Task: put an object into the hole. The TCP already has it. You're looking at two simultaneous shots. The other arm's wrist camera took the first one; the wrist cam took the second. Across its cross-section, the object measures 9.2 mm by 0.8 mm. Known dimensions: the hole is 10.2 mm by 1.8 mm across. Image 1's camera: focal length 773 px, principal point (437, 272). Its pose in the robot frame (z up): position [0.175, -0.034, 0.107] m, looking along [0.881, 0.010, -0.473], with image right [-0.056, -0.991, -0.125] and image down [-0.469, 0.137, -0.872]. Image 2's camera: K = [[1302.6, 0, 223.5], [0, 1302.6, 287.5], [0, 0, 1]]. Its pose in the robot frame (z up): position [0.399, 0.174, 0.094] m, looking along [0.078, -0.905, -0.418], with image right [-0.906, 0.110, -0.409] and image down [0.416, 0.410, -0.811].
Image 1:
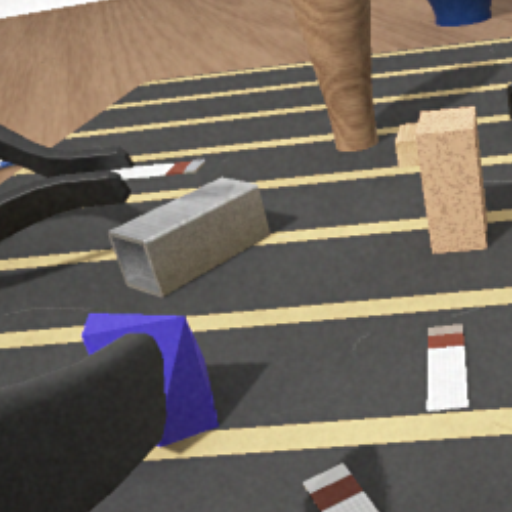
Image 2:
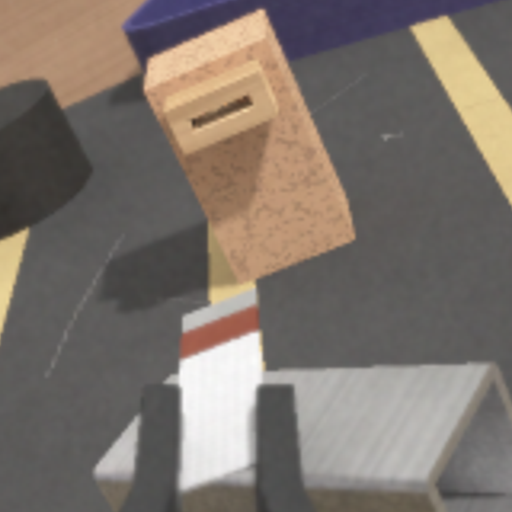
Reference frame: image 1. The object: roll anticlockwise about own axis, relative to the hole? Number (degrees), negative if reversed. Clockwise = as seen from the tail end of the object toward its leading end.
0.0
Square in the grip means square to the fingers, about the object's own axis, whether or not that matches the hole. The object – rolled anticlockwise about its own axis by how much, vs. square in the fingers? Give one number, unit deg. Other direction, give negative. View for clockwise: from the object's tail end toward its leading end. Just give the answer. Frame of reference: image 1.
24.1
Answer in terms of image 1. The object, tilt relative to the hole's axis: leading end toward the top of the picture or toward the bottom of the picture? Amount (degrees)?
down, 0.1°
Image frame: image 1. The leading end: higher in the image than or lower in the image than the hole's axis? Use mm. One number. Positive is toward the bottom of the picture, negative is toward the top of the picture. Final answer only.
0.1
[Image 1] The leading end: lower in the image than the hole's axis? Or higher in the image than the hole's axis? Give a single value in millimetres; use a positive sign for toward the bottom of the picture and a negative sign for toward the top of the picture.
0.1
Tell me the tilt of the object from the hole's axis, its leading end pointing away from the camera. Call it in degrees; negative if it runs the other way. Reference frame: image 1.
-0.4
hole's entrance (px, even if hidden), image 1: (400, 145)
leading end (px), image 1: (200, 166)
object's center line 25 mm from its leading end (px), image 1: (126, 173)
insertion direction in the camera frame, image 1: [0.99, -0.08, -0.12]
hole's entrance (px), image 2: (221, 113)
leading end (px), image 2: (220, 304)
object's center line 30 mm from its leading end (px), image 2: (217, 453)
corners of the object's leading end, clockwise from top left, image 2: (183, 316), (255, 287), (258, 293), (185, 321)
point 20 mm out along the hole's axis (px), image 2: (220, 160)
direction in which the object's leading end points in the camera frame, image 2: [0.01, -0.46, 0.89]
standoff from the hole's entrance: 64.7 mm
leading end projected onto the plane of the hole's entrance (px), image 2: (221, 114)
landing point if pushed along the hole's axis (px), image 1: (400, 146)
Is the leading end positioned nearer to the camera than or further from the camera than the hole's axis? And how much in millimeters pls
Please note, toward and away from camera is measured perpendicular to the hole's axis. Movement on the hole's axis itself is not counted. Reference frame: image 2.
further, 0.1 mm
